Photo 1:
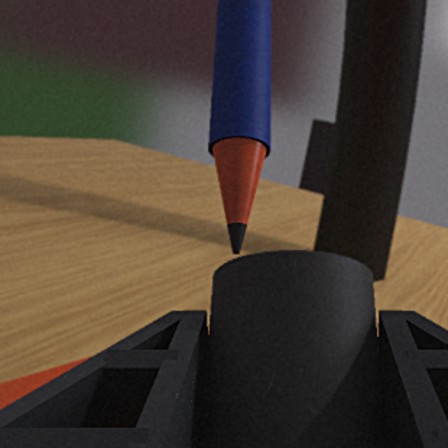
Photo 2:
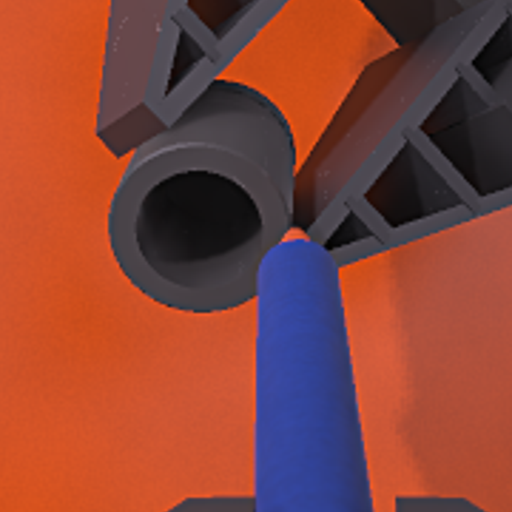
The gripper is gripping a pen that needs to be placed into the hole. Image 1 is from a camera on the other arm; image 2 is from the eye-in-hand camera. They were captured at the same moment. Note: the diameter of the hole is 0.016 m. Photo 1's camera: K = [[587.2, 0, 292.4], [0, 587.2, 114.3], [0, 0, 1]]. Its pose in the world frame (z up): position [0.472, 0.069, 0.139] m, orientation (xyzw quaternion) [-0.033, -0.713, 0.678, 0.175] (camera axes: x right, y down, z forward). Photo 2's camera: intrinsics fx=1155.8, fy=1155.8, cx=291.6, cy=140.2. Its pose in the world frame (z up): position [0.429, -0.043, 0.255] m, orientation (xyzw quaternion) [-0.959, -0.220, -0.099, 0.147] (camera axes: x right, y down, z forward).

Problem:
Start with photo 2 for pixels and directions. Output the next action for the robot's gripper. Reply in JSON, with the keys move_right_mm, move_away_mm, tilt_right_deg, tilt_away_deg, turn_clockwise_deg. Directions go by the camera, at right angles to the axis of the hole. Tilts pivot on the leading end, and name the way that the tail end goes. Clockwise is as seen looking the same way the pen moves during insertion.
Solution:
{"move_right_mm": -11.7, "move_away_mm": 2.4, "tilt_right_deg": -2, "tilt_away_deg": 1, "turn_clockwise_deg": 0}
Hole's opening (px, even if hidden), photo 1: (292, 276)
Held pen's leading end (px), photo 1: (236, 253)
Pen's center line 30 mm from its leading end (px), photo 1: (242, 66)
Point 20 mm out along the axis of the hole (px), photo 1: (292, 155)
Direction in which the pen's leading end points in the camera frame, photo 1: [0.02, 0.86, -0.50]
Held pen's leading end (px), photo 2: (294, 227)
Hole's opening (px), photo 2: (199, 230)
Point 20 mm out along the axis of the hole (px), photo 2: (181, 301)
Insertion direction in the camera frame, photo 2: [0.02, -0.31, 0.95]
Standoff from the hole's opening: 0.2 mm
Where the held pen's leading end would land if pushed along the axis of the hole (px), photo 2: (294, 227)
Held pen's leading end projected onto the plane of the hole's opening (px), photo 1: (236, 254)
